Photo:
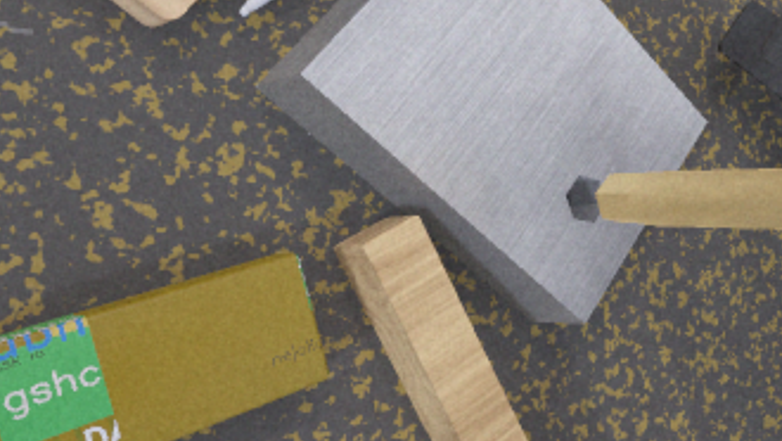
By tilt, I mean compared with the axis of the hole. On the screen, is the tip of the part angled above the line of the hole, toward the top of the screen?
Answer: Yes
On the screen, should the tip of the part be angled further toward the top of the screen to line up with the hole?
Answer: No
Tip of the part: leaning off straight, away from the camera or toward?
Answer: Away
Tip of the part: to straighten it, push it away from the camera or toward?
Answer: Toward
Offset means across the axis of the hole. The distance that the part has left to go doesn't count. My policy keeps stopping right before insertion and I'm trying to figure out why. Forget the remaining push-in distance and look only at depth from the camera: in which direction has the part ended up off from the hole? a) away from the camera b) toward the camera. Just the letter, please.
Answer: b
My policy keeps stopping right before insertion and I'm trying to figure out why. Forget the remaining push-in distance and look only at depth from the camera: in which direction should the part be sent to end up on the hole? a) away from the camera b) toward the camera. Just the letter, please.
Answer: a
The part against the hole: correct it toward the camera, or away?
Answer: away
